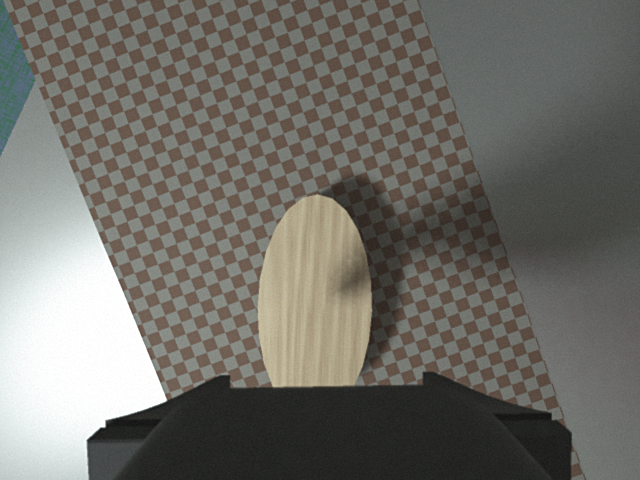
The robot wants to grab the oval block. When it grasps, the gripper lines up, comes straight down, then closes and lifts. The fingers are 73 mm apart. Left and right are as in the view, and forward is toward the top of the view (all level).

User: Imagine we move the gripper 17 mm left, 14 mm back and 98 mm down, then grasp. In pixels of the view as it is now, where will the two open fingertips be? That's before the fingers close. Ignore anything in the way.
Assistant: [246, 334] and [353, 332]

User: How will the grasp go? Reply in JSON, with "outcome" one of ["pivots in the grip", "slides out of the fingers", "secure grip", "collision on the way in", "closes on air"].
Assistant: {"outcome": "collision on the way in"}
